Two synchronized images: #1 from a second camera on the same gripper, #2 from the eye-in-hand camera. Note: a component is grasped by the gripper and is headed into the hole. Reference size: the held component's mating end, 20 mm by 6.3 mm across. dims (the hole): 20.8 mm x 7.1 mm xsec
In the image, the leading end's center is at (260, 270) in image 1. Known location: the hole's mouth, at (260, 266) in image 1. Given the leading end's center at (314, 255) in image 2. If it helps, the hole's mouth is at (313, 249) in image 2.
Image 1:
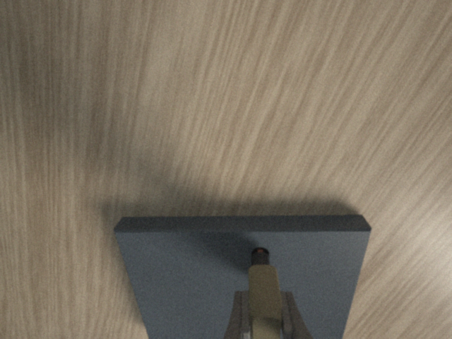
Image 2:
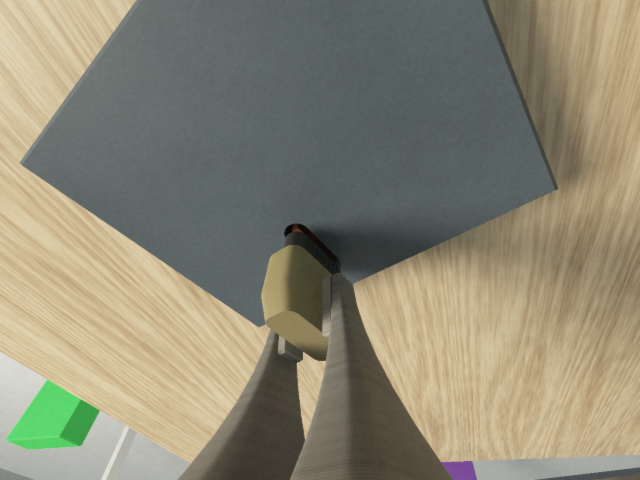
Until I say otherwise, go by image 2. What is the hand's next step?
It's lined up and straight, so slide it straight in.
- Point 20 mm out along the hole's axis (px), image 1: (264, 314)
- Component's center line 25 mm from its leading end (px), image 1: (266, 336)
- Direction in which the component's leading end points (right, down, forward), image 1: [0.05, -0.44, 0.89]
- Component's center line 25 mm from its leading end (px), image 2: (306, 337)
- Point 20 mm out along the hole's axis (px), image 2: (308, 308)
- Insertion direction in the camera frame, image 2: [0.05, -0.65, 0.75]
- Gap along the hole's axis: 2.2 mm
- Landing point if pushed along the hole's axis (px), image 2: (314, 250)
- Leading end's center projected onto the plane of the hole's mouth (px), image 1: (260, 265)
